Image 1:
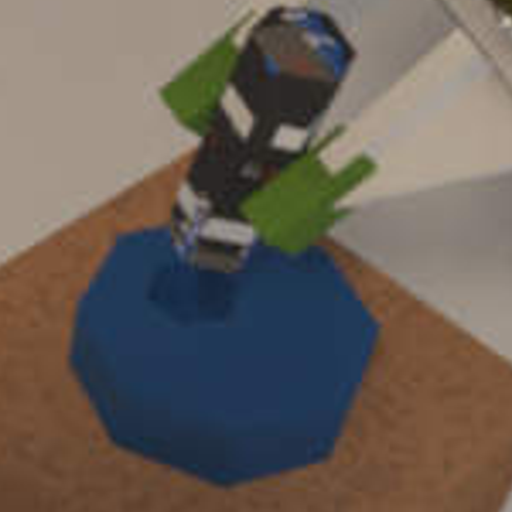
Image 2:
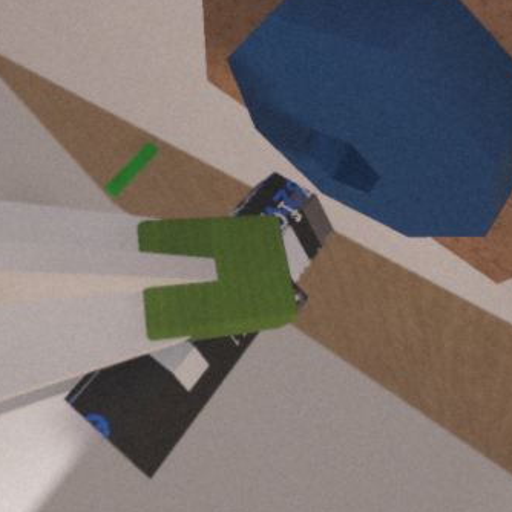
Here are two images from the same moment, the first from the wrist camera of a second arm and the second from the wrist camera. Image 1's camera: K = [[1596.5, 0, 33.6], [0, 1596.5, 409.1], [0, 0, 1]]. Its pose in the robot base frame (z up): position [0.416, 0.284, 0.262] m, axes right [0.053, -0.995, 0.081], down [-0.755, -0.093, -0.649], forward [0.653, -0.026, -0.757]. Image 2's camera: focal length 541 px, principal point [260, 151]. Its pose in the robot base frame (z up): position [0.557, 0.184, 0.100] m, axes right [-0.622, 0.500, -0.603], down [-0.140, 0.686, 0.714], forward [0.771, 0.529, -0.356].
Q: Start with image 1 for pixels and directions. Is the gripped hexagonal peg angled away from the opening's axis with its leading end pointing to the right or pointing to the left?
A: Left
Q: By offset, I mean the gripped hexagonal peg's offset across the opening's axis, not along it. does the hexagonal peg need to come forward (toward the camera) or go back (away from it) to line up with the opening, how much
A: forward, 1.4 mm
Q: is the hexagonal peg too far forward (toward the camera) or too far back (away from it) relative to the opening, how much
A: too far back, 1.4 mm
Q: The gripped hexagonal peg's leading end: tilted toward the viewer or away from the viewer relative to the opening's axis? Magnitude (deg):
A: Away, 6°
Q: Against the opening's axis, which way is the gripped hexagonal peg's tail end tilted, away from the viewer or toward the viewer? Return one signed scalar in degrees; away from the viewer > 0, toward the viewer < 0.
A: -6
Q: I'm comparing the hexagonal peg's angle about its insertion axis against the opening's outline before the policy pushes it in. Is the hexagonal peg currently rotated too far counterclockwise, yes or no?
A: No.
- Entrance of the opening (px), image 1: [193, 290]
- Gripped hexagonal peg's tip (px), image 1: [211, 235]
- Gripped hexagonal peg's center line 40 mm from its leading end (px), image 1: [286, 78]
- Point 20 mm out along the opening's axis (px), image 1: [211, 210]
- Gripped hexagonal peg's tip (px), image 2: [293, 207]
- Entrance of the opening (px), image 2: [340, 161]
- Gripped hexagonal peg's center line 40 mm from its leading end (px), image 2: [144, 388]
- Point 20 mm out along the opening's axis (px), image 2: [279, 241]
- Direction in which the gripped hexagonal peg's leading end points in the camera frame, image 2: [0.59, -0.63, 0.51]
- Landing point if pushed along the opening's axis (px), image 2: [332, 156]
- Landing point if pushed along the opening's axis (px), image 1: [199, 286]
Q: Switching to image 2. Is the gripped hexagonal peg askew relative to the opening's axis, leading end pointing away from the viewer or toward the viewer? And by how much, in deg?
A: Away, 10°
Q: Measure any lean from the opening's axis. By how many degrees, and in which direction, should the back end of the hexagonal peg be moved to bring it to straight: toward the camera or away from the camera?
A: 10°, away from the camera
